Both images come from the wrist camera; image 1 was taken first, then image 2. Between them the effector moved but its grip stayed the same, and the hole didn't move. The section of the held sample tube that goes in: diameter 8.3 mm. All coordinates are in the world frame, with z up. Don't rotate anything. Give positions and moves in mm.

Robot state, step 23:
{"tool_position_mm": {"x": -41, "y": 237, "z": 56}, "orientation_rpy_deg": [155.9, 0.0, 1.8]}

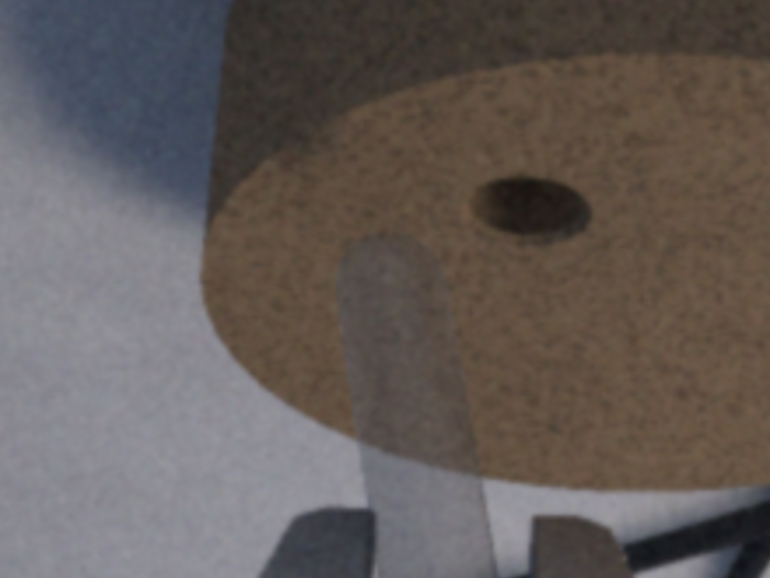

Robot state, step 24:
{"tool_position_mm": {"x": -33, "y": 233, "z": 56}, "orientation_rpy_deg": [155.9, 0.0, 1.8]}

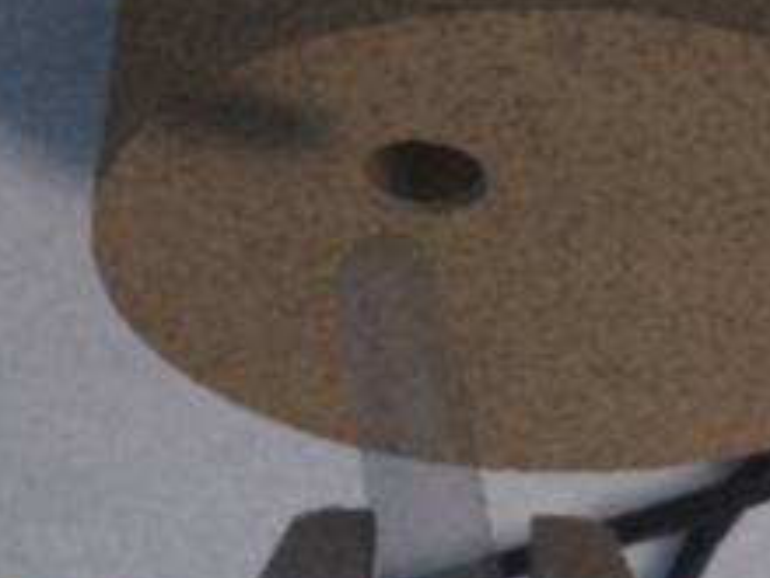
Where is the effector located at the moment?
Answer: {"x": -33, "y": 233, "z": 56}
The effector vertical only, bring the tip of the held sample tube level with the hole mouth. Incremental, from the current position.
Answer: {"x": 0, "y": 0, "z": -8}
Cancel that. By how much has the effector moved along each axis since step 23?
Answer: {"x": 8, "y": -4, "z": 0}
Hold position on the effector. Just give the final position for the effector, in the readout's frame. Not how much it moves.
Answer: {"x": -33, "y": 233, "z": 56}
